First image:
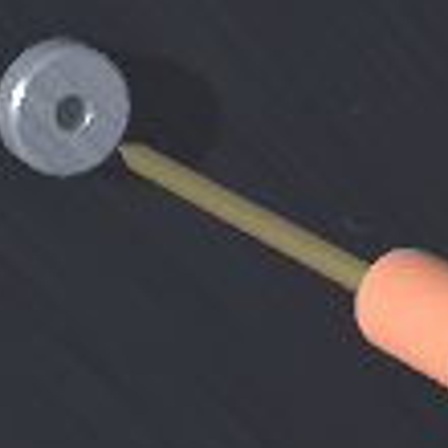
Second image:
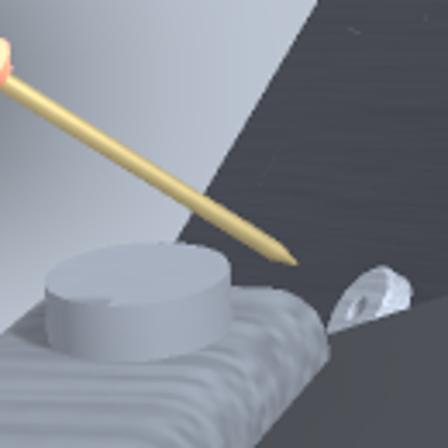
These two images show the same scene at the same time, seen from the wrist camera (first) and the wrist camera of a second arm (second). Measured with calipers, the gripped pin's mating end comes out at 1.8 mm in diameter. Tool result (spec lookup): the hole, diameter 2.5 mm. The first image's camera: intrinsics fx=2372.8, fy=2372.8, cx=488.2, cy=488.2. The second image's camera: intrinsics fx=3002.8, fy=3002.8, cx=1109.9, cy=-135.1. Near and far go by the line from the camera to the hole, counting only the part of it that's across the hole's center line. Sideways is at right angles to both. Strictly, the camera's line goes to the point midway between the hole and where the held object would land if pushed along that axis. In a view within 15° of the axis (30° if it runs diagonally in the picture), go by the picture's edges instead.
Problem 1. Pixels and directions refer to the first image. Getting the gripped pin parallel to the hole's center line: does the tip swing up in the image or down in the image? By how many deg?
up, 1°

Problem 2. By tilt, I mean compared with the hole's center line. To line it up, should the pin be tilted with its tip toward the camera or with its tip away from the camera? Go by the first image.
Tilt it 3° with its tip toward the camera.

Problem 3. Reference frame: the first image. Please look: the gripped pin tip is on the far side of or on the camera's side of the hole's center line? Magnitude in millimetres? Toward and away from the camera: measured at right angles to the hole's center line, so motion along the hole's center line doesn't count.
camera's side, 0.3 mm
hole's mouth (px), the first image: (73, 113)
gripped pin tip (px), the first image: (120, 147)
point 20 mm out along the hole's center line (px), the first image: (213, 196)
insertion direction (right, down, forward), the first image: [-0.58, -0.38, 0.72]
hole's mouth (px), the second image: (357, 307)
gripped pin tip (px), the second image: (296, 264)
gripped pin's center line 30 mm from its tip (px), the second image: (42, 105)
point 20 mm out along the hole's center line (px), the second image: (192, 204)
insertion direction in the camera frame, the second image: [0.64, 0.56, 0.53]
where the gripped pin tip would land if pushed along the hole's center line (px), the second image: (360, 304)
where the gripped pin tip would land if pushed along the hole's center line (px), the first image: (67, 116)
